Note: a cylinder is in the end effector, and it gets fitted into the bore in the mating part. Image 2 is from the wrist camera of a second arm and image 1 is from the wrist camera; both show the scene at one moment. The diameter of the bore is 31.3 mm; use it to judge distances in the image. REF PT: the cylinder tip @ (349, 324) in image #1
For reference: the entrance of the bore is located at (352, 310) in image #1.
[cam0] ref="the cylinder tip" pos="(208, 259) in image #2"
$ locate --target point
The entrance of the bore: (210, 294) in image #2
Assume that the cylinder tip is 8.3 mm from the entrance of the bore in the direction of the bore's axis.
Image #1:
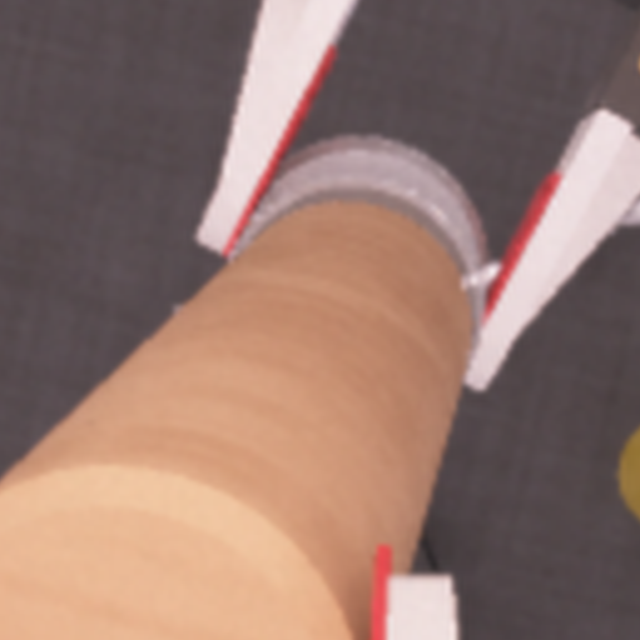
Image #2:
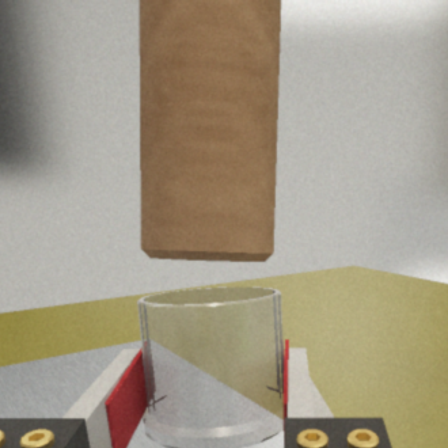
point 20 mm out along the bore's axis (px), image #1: (346, 344)
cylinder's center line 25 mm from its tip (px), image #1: (321, 371)
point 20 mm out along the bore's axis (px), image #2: (204, 209)
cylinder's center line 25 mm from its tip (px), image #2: (209, 150)
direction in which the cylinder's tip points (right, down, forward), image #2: [-0.03, 0.99, 0.14]
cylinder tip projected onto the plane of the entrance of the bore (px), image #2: (210, 294)
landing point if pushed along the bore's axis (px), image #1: (351, 310)
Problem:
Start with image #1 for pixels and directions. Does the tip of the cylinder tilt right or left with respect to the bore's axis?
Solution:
right
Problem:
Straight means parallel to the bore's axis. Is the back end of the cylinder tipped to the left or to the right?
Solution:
left
